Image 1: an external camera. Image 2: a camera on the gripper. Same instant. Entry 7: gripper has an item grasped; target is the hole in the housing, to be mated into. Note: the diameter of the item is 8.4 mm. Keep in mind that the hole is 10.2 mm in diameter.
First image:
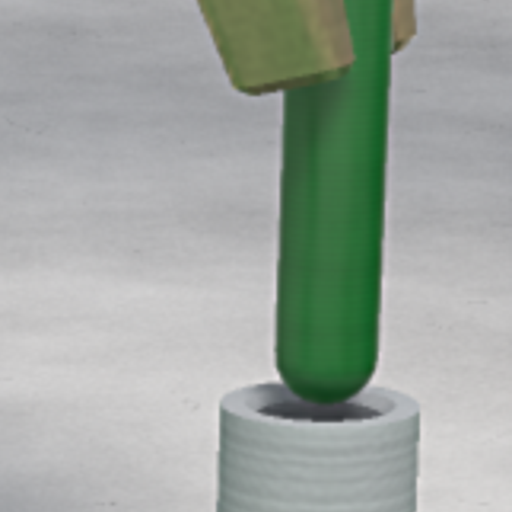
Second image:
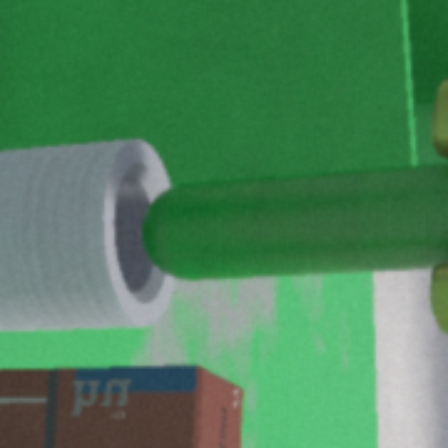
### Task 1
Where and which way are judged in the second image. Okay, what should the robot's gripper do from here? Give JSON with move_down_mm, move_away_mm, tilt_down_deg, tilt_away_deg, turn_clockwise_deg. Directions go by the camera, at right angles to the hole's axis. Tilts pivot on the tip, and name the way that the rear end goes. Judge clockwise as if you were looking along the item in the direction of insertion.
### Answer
{"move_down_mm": -0.1, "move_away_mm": -0.4, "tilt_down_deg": 0, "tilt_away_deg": 0, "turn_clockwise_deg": 0}
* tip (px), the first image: [324, 402]
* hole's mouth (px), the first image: [319, 403]
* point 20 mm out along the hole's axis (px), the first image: [329, 161]
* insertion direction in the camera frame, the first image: [0.02, 0.96, 0.29]
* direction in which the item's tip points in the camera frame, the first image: [0.02, 0.96, 0.29]
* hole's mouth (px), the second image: [142, 233]
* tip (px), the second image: [146, 234]
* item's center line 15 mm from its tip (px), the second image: [311, 224]
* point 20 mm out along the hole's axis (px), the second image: [366, 220]
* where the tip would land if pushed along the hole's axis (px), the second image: [144, 234]
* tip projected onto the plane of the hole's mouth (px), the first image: [324, 404]
